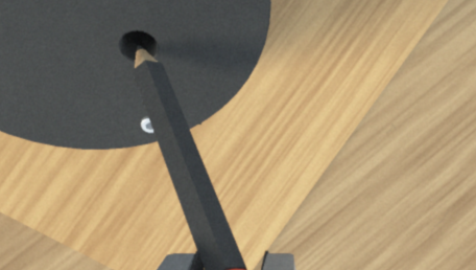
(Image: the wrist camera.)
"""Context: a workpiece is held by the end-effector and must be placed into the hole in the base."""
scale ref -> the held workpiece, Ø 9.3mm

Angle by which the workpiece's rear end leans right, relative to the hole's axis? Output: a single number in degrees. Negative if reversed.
15.8

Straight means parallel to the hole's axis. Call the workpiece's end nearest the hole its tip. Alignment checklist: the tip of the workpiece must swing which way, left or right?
right

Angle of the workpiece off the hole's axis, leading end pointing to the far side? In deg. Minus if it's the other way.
-0.4

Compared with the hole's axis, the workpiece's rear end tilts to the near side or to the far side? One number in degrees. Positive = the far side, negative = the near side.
0.4
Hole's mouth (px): (139, 46)
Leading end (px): (138, 46)
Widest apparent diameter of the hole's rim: 38 px
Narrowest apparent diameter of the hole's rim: 30 px
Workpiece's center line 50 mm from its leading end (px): (184, 164)
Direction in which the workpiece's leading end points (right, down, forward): [-0.44, -0.67, 0.59]
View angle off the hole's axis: 32.3°
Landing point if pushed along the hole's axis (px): (138, 46)
